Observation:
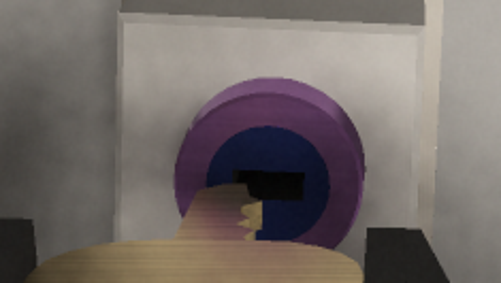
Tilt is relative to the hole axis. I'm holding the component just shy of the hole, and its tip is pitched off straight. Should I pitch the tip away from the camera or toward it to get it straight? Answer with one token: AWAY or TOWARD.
TOWARD

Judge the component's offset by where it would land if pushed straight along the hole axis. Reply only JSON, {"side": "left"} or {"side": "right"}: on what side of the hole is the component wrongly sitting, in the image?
{"side": "left"}

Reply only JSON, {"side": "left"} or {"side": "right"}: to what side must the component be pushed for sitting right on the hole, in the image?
{"side": "right"}
